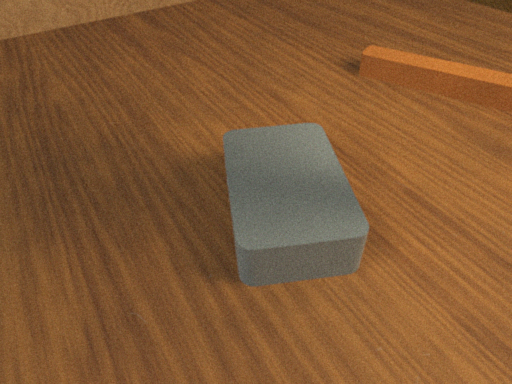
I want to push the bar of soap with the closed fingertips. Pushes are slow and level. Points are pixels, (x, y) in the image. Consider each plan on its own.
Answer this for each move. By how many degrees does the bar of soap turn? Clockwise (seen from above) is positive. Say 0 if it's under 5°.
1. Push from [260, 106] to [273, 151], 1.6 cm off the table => 0
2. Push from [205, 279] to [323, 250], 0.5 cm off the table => -38
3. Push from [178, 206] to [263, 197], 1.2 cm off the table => 0
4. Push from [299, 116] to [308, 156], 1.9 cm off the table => 13
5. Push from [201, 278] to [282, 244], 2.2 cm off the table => -14
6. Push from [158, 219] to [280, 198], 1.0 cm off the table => 0
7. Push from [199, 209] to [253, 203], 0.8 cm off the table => 0
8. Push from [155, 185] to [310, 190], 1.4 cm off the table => 20
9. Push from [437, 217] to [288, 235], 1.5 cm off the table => 35
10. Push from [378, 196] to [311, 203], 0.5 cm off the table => 0
